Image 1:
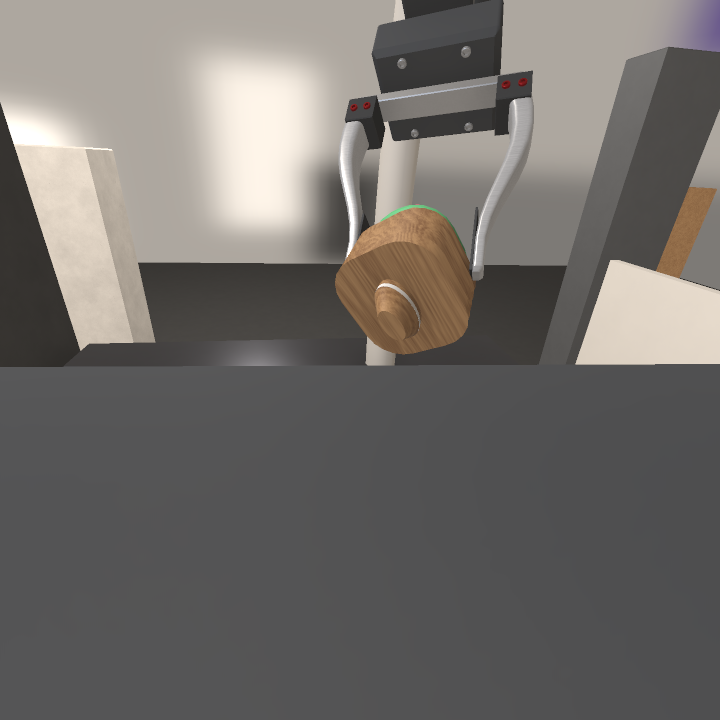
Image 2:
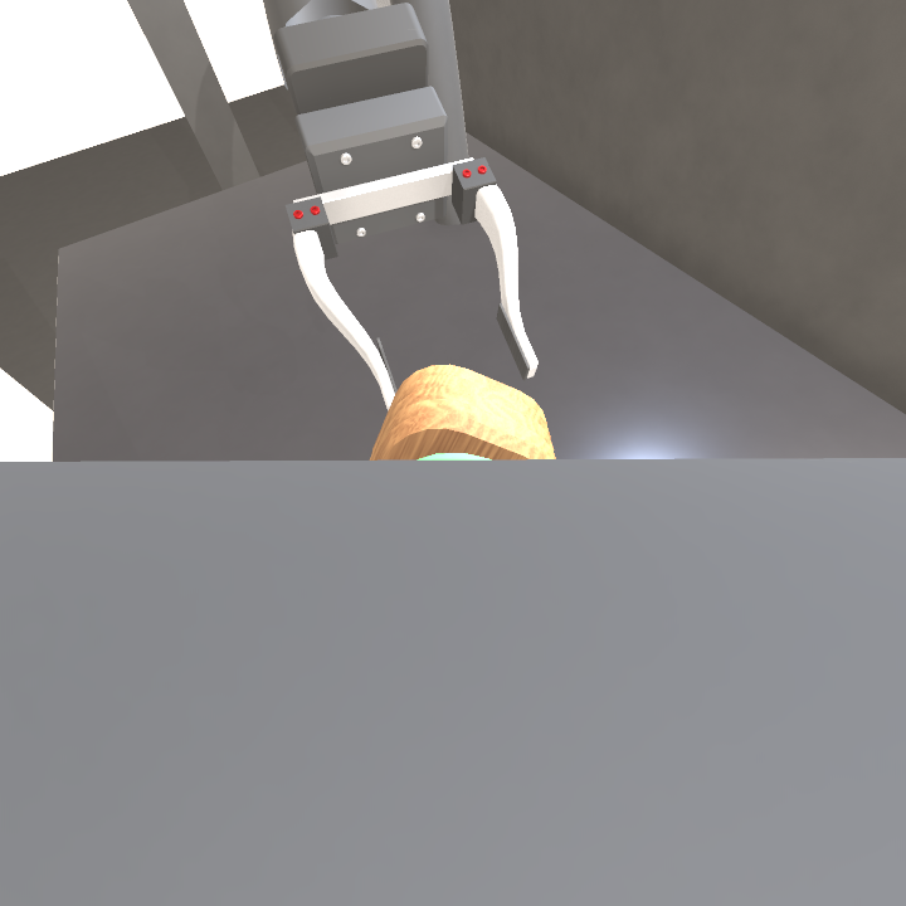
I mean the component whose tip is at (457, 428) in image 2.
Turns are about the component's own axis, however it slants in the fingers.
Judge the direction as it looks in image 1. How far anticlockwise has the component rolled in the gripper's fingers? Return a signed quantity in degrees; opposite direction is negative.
24
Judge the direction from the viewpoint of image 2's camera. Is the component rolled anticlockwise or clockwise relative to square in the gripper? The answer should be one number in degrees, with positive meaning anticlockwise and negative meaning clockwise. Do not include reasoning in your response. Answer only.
-24
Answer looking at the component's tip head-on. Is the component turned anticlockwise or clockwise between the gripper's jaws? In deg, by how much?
Anticlockwise, 24°
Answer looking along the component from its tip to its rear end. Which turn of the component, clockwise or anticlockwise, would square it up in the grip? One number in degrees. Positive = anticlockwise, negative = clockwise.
-24
